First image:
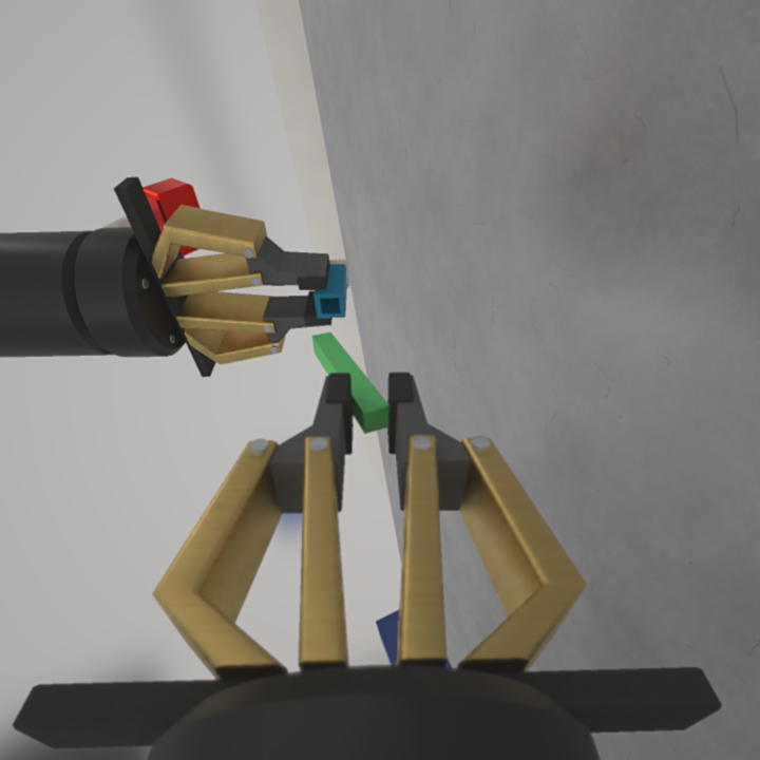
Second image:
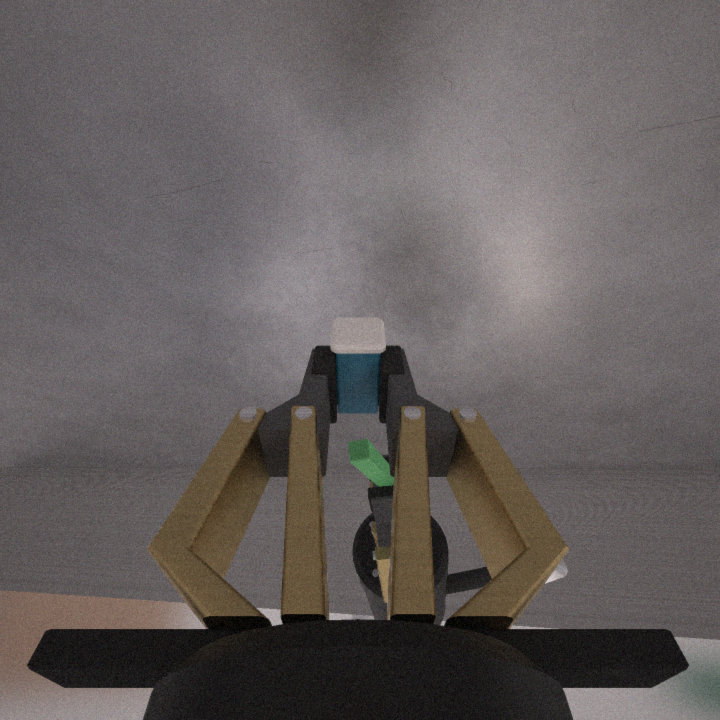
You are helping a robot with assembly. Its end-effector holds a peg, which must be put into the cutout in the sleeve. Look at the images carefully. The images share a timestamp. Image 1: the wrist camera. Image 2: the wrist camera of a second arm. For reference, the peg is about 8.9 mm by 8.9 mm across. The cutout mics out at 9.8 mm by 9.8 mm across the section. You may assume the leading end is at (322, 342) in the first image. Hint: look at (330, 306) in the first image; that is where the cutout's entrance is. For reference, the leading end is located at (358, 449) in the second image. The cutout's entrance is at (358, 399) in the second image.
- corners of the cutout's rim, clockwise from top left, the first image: (319, 298), (338, 297), (340, 313), (321, 314)
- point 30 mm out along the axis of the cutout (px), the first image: (326, 343)
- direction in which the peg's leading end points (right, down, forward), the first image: [-0.37, -0.44, 0.82]
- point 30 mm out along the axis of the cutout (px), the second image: (358, 447)
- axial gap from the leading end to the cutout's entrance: 2.89 cm
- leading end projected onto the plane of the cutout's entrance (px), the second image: (358, 403)
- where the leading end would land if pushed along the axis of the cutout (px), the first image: (326, 306)
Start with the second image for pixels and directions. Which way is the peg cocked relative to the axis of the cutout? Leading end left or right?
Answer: left
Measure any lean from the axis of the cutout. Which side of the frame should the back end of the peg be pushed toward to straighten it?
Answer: Left
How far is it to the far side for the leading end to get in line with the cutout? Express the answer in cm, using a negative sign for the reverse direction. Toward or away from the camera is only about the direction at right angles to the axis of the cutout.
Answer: +0.20
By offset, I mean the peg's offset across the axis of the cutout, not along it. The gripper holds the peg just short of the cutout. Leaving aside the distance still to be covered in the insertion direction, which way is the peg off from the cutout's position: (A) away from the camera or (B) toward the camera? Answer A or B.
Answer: B
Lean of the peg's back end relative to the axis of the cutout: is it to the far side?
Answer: yes
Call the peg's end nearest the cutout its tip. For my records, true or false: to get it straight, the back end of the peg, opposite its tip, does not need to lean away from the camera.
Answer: True
